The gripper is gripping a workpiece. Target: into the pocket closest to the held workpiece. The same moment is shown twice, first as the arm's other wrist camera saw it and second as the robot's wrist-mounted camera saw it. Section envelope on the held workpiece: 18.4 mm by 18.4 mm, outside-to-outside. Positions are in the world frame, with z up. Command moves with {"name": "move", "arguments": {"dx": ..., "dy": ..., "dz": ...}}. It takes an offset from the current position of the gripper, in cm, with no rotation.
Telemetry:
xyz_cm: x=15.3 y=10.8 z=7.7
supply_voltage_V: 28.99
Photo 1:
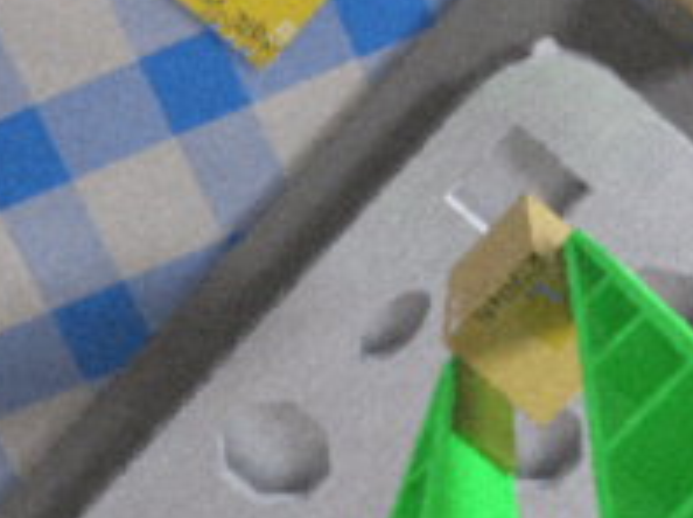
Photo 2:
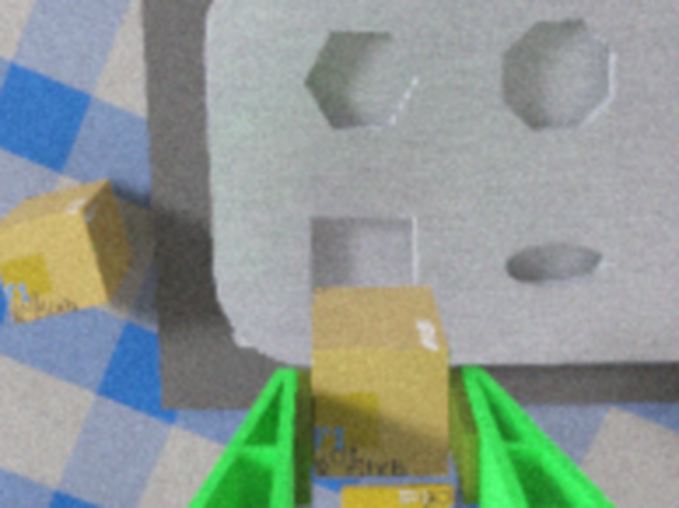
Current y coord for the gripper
10.8 cm
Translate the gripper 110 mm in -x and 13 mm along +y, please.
{"name": "move", "arguments": {"dx": -11.0, "dy": 1.3, "dz": 0.0}}
